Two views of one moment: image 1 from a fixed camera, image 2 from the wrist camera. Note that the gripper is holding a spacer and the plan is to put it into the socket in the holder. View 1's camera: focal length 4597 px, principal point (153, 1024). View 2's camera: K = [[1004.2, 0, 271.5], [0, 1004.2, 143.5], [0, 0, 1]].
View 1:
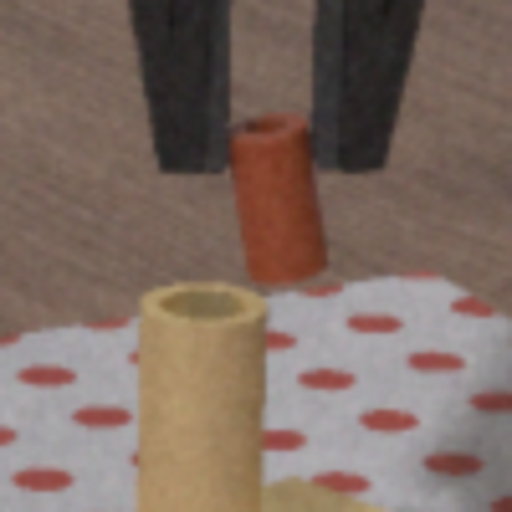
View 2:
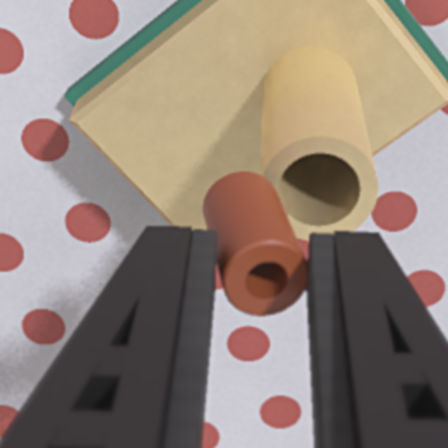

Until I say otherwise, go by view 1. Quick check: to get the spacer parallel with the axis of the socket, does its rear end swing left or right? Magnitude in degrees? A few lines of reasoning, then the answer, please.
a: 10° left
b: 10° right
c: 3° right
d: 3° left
Tip at (288, 269)
10 mm back along its center line: (273, 174)
If it were straight, that would be at (291, 172)
The difference has a component of 18.7 px left
At about 10.15 px/mm, that's 18.7 / 10.15 = 1.8 mm
Its rear end leans asin(1.8 / 10) = 10° that way, so its tip points right
So: b
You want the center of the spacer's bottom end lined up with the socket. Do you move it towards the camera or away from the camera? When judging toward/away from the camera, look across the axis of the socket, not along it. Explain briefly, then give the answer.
View 1: tip at (288, 269), socket at (203, 304)
View 2: tip at (241, 206), socket at (319, 190)
Let g be the gap along the axis, d the offset away from view 1's camera, and s the offset to the right in view 1
s ≈ 8.3 mm
In view 1 it looks 3.7 mm out along the axis: 0.94 g + 0.33 d = 3.7
In view 2 it looks 0.9 mm out along the axis: 0.46 g + 0.86 d - 0.21 s = 0.9
Solving: g = 3.5 mm, d = 1.2 mm
So: towards
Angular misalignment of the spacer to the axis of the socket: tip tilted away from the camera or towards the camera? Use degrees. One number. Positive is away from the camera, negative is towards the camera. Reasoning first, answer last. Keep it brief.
Tip at (288, 269)
10 mm back along its center line: (273, 174)
If it were straight, that would be at (291, 172)
The difference has a component of 0.9 px towards the camera
At about 3.14 px/mm, that's 0.9 / 3.14 = 0.3 mm
Its rear end leans asin(0.3 / 10) = 2° that way, so its tip points away from the camera
So: 2
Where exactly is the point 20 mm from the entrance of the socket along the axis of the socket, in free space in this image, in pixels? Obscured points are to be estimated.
(208, 109)
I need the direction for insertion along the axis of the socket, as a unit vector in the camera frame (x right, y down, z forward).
[-0.02, 0.88, 0.47]
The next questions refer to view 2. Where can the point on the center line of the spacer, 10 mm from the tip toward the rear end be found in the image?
(257, 253)
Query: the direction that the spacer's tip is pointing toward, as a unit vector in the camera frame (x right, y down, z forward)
[-0.19, -0.40, 0.90]
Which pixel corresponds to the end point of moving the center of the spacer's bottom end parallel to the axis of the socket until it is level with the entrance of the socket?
(241, 191)
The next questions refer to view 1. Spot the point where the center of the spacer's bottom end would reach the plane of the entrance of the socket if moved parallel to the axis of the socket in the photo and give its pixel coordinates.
(287, 302)
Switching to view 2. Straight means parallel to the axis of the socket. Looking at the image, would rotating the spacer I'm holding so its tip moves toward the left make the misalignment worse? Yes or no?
Yes
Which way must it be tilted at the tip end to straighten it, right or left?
right
